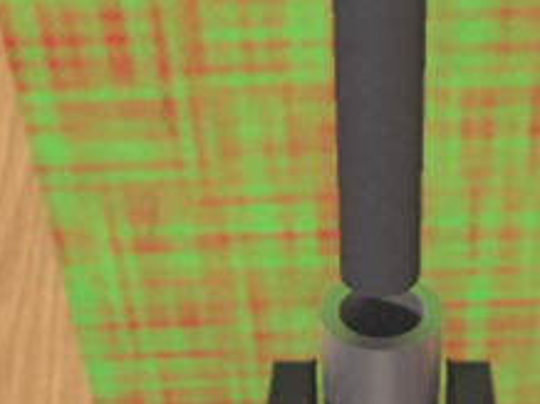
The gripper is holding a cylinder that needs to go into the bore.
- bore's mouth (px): (381, 310)
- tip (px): (380, 273)
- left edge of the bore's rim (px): (338, 310)
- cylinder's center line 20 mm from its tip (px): (379, 142)
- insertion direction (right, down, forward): [0.00, 0.77, 0.64]
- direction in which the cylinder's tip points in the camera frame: [0.00, 0.78, 0.63]
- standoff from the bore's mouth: 3 mm
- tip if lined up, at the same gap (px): (381, 290)
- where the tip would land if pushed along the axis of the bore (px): (380, 293)
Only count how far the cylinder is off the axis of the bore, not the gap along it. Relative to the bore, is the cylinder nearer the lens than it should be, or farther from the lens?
Farther
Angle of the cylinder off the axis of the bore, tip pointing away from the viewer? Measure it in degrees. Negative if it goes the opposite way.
-0.6
